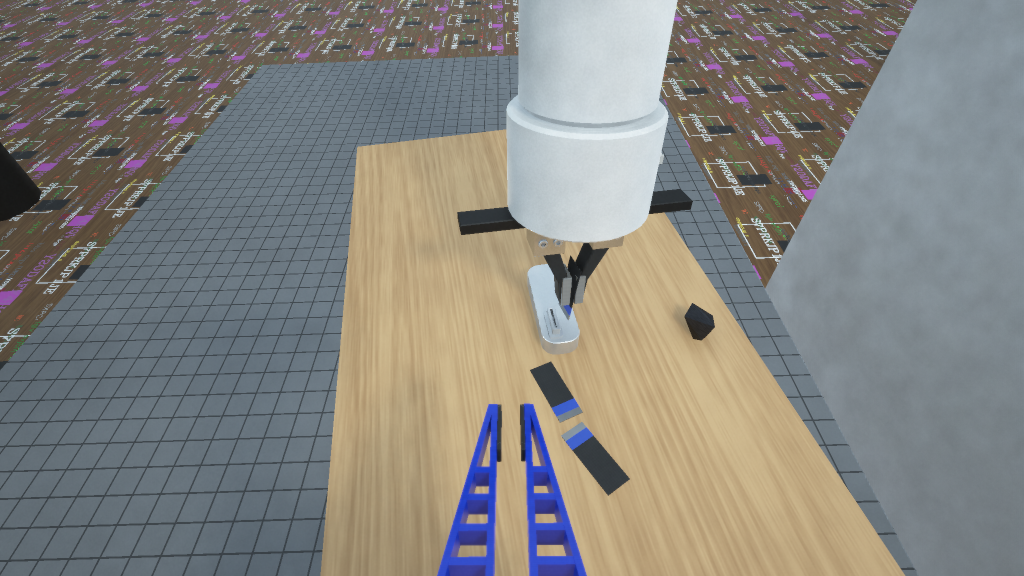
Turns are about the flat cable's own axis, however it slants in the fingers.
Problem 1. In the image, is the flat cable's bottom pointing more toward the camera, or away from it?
Away

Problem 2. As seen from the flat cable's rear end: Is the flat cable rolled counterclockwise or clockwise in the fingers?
Counterclockwise

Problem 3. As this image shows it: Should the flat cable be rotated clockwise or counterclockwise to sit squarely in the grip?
Clockwise

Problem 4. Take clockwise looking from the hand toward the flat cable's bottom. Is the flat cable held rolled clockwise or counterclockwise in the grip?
Counterclockwise
